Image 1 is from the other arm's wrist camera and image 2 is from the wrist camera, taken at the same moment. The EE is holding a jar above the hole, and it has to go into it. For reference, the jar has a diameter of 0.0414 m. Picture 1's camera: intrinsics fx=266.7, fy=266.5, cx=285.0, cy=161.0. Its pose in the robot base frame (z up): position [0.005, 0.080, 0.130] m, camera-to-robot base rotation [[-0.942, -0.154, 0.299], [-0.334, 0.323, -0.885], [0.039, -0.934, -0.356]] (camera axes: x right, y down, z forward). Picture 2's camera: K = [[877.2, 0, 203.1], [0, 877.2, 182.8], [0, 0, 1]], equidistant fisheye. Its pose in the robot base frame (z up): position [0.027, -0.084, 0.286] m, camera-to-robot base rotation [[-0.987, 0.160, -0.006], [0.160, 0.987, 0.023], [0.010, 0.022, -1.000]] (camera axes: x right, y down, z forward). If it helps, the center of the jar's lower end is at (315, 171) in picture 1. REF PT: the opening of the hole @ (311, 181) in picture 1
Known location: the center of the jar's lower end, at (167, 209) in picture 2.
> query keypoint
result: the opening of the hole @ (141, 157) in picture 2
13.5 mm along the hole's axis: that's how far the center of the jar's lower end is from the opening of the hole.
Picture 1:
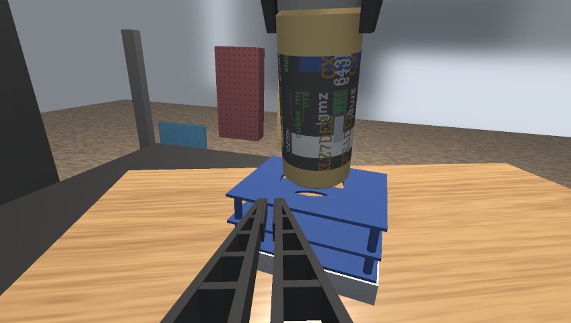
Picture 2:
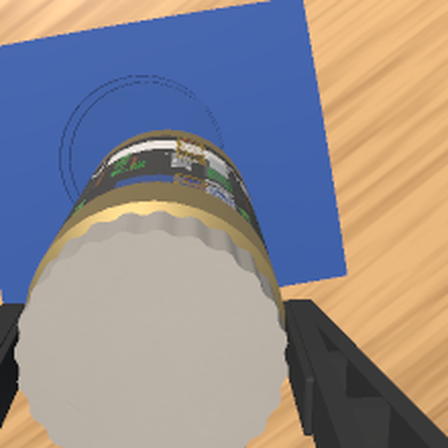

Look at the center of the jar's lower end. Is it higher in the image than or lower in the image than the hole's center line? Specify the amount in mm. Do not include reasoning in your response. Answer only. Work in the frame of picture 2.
Lower, 13.2 mm
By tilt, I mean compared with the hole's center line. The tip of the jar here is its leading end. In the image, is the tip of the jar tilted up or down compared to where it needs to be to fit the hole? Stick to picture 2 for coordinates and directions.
up
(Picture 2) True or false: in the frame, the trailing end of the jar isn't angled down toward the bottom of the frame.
False
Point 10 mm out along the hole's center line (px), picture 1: (312, 167)
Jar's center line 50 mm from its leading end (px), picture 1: (317, 92)
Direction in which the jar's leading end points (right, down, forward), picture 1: [0.03, 0.87, 0.49]
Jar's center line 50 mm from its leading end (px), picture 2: (161, 264)
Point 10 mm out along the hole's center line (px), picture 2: (139, 157)
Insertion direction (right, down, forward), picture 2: [-0.01, -0.02, 1.00]
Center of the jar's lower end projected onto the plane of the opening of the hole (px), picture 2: (168, 207)
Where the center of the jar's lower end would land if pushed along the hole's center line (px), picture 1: (314, 190)
